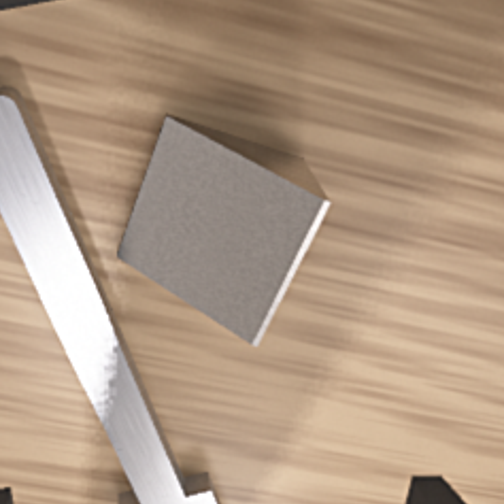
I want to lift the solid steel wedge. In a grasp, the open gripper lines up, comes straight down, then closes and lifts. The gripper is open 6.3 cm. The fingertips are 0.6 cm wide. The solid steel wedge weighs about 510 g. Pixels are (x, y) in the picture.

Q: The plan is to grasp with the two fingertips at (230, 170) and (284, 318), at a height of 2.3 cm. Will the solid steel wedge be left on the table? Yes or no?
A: Yes
